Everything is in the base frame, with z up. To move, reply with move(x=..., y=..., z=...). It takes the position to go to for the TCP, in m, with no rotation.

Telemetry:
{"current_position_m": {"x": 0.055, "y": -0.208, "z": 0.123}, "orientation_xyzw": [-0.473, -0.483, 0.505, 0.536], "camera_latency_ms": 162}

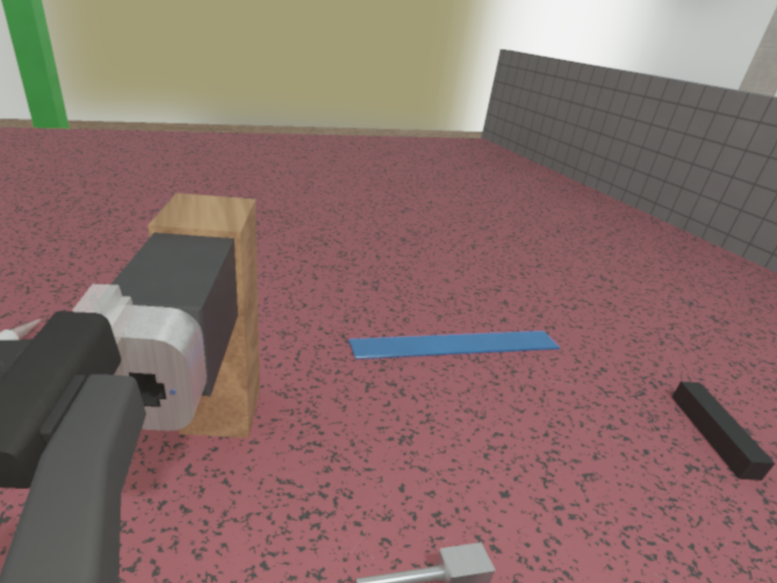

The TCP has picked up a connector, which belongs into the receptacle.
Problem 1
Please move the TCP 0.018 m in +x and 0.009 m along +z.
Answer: move(x=0.073, y=-0.208, z=0.132)
